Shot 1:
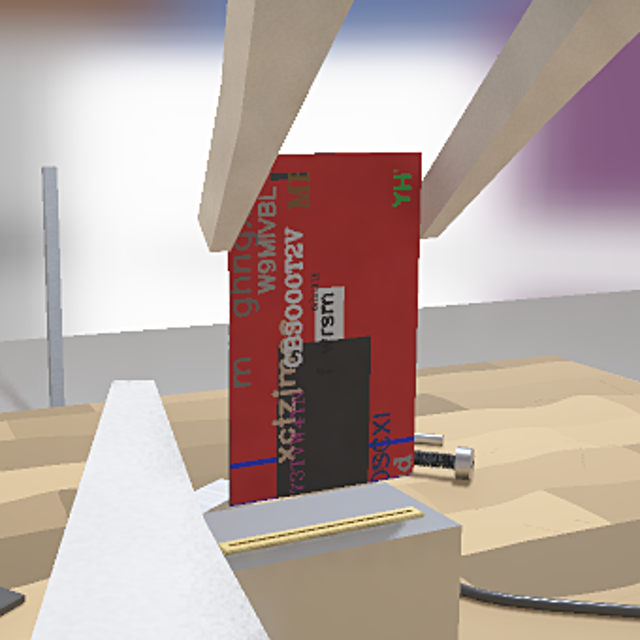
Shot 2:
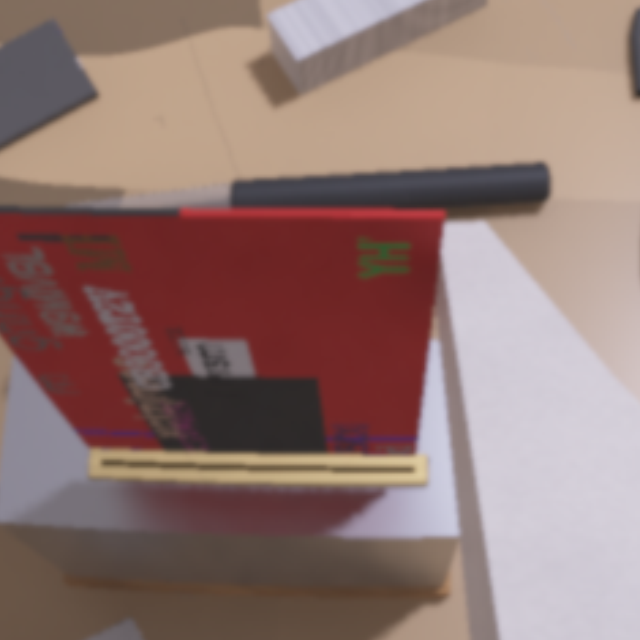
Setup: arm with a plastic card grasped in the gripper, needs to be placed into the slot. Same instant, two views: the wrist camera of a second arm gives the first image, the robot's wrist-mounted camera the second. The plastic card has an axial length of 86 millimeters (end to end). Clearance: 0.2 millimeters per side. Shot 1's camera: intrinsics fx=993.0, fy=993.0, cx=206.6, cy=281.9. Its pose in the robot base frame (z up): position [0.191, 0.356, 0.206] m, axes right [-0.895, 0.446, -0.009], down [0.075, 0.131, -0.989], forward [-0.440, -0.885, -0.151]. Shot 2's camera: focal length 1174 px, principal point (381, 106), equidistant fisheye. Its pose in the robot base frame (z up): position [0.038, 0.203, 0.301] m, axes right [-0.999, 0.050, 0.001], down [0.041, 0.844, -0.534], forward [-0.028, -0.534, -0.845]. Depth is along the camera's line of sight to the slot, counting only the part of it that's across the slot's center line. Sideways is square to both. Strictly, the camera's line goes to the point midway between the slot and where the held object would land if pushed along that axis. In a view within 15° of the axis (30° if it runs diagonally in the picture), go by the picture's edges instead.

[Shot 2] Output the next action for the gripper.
It's lined up and straight, so guide it straight in.
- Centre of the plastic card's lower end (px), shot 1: (324, 490)
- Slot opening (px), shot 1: (324, 527)
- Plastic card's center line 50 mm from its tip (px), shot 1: (327, 298)
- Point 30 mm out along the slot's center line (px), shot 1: (325, 415)
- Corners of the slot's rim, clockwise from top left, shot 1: (231, 543), (407, 510), (409, 512), (233, 545)
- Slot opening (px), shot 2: (255, 467)
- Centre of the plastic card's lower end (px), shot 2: (250, 452)
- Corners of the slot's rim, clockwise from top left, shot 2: (107, 459), (408, 465), (408, 472), (106, 466)
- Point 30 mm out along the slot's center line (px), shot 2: (236, 416)
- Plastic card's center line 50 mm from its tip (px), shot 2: (211, 344)
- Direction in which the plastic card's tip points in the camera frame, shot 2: [0.00, 0.53, 0.85]
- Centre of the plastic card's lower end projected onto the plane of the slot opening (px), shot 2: (256, 467)
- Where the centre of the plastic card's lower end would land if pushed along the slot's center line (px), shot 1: (324, 527)
